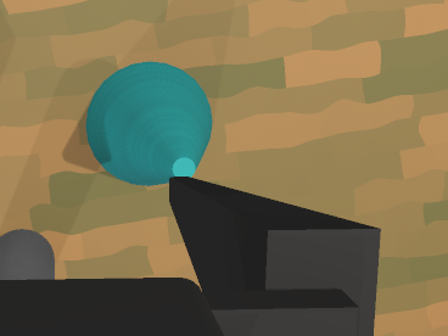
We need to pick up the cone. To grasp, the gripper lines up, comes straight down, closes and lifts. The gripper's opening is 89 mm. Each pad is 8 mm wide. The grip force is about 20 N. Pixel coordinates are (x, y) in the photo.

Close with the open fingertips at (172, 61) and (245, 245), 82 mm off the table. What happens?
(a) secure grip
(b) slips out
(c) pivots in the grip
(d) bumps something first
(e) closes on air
e
